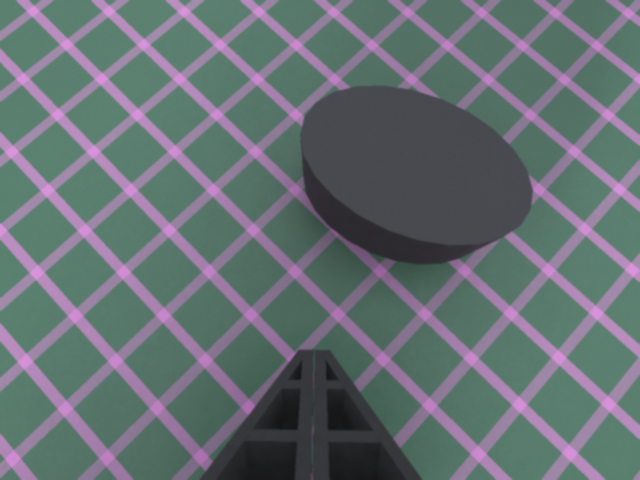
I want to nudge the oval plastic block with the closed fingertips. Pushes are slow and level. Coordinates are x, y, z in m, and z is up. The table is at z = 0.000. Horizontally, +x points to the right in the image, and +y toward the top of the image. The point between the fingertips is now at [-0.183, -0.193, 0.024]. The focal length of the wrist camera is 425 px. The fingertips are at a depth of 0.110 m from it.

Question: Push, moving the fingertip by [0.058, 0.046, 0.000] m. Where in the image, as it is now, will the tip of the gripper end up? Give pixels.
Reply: [520, 208]

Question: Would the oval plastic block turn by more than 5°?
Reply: Yes

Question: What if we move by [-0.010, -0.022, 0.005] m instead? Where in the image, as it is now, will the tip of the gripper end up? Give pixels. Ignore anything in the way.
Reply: [271, 477]

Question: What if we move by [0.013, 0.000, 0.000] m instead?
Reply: [364, 377]

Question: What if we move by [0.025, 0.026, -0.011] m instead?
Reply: [396, 281]

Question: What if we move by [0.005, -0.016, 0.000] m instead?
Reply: [333, 443]

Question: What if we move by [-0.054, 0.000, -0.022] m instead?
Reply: [137, 369]

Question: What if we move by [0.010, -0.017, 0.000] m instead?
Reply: [354, 449]
